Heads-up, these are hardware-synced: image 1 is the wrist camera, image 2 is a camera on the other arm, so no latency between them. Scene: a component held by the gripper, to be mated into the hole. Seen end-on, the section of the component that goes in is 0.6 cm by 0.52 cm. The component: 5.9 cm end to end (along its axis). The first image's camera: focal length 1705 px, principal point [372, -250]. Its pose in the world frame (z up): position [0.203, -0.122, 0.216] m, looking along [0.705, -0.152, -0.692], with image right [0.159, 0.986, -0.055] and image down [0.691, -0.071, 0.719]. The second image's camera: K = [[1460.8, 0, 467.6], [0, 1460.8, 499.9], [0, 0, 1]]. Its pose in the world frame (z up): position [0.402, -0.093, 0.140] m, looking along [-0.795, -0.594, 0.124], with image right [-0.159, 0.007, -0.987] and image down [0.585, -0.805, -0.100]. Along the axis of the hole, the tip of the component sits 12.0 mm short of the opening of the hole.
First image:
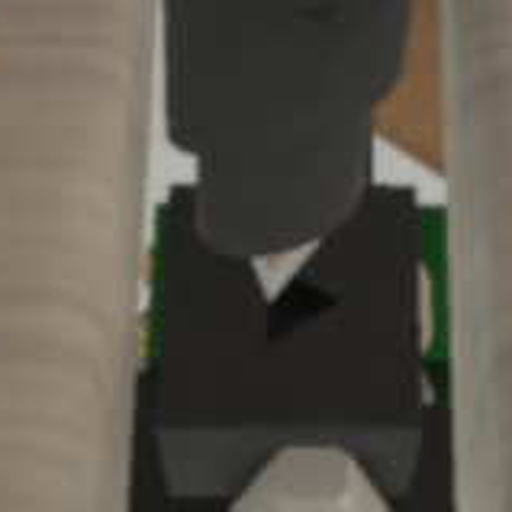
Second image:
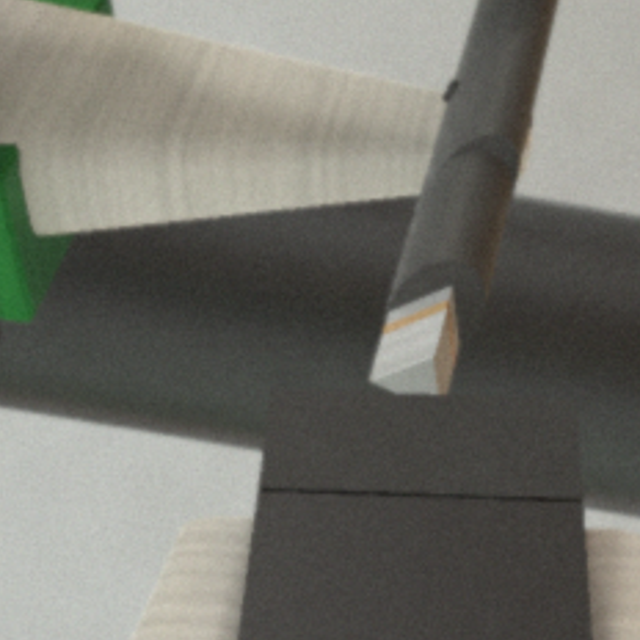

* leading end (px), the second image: [414, 384]
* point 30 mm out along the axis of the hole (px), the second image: [430, 220]
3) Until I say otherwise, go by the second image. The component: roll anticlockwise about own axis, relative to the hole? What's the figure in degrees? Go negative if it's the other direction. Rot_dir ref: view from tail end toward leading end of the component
23.0
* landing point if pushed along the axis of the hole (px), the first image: [277, 309]
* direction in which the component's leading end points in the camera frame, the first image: [-0.07, 0.69, 0.72]
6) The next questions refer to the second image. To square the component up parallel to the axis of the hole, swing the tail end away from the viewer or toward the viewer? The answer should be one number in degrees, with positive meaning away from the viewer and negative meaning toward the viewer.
1.9
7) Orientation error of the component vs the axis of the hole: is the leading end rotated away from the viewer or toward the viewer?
away
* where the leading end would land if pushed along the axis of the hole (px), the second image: [409, 507]
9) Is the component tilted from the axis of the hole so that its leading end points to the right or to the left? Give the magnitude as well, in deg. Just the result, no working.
9.1° left
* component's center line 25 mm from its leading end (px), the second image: [470, 175]
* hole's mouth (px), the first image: [291, 300]
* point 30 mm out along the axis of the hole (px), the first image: [293, 153]
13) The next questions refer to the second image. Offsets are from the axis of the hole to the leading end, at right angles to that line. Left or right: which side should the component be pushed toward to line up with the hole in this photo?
right
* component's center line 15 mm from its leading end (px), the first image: [283, 148]
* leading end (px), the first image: [276, 258]
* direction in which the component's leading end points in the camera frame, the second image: [-0.16, 0.75, -0.64]
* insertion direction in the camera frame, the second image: [0.00, 0.75, -0.66]
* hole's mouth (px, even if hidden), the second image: [421, 496]
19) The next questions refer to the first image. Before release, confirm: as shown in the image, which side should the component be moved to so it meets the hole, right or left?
Right
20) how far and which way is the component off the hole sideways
1.1 mm left
